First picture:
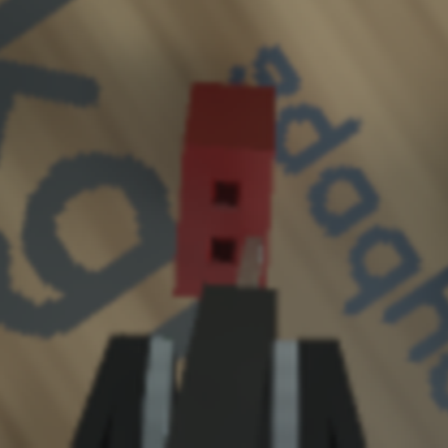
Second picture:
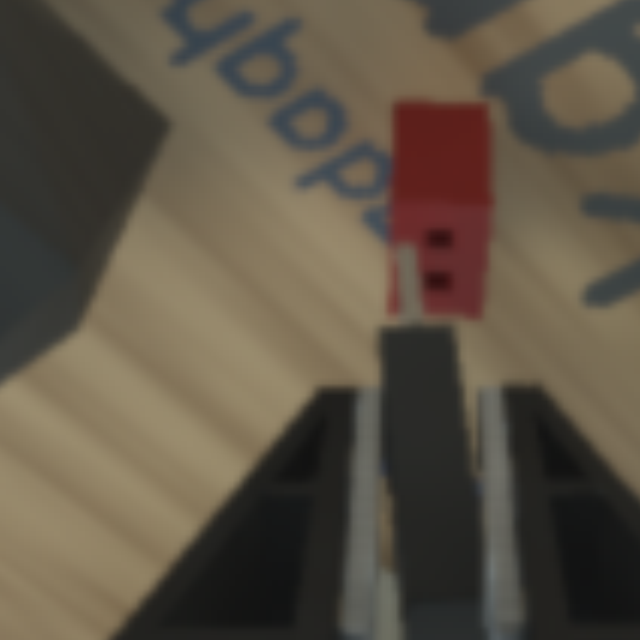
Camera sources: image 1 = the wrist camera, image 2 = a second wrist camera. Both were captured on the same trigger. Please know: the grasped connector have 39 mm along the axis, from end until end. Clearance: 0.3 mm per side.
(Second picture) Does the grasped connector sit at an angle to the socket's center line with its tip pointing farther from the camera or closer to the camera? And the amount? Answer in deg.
0°
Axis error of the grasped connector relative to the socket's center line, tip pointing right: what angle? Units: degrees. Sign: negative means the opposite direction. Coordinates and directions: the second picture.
-5
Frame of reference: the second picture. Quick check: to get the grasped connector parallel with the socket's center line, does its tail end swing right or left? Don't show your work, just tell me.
left
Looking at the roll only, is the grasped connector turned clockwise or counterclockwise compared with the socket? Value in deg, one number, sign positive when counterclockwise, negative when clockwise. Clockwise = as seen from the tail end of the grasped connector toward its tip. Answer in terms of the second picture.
3
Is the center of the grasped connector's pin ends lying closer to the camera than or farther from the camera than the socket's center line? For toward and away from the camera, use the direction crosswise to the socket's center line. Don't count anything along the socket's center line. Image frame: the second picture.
closer
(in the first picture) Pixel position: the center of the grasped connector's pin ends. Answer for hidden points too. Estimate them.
(254, 275)
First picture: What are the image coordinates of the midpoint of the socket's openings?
(224, 223)
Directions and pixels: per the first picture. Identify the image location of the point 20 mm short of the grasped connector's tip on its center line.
(227, 426)
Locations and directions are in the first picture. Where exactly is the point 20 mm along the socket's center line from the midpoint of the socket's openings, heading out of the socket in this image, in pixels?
(214, 361)
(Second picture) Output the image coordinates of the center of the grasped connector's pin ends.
(405, 272)
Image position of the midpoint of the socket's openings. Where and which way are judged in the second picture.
(439, 262)
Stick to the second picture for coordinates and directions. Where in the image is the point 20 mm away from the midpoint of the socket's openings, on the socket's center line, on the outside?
(440, 434)
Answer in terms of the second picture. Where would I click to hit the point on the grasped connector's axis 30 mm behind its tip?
(437, 552)
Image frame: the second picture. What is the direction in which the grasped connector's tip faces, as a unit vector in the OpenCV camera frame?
[-0.10, -0.72, 0.68]
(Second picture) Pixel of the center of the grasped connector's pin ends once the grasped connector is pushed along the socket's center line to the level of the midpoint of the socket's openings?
(405, 241)
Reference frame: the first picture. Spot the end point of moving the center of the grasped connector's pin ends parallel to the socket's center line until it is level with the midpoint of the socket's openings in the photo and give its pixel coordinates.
(254, 251)
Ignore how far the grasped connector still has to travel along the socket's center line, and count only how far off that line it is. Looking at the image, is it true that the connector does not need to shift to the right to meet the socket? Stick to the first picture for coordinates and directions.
Yes
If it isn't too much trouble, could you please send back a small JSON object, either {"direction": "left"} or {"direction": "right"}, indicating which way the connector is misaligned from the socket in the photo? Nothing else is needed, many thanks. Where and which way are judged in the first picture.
{"direction": "right"}
